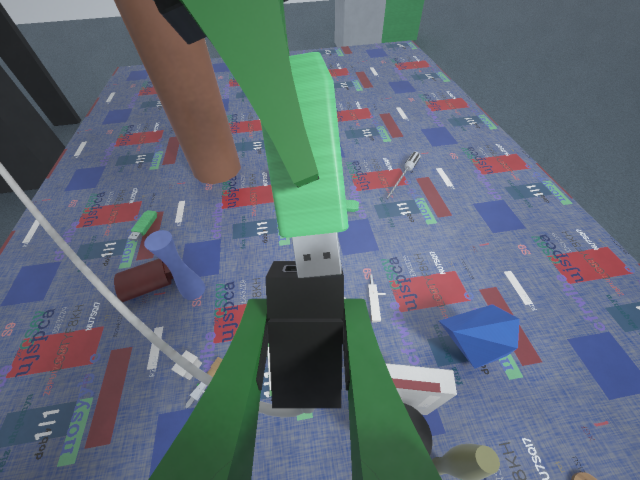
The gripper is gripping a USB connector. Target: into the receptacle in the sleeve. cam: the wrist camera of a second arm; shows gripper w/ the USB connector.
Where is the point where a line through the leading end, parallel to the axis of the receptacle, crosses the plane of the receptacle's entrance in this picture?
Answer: (320, 280)
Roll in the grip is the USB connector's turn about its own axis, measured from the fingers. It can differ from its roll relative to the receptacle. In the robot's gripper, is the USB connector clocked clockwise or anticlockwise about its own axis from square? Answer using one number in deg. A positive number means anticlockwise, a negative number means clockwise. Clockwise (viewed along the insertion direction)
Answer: -6
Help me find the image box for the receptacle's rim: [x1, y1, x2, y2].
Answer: [284, 265, 326, 271]
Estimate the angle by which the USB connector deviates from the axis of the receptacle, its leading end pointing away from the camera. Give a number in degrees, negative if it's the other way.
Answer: -1
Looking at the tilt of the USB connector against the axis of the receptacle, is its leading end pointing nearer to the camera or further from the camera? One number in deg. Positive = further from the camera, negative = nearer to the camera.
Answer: -1
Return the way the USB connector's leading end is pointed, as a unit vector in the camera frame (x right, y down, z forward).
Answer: [0.12, 0.96, 0.25]
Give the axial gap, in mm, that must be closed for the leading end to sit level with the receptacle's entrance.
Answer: 1.9 mm
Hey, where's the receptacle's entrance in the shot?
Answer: (306, 268)
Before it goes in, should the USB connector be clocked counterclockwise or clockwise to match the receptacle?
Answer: counterclockwise
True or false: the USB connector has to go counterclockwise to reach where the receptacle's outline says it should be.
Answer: True.
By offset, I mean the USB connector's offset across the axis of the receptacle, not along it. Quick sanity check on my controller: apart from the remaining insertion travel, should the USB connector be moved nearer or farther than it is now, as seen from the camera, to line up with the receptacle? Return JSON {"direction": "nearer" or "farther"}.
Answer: {"direction": "farther"}
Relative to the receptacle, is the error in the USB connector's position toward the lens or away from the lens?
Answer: Toward the lens
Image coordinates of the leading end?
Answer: (320, 273)
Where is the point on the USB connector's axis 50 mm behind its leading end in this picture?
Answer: (293, 73)
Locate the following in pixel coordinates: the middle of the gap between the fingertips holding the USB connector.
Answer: (308, 183)
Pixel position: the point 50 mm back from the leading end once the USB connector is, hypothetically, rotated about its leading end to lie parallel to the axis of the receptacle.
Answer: (320, 71)
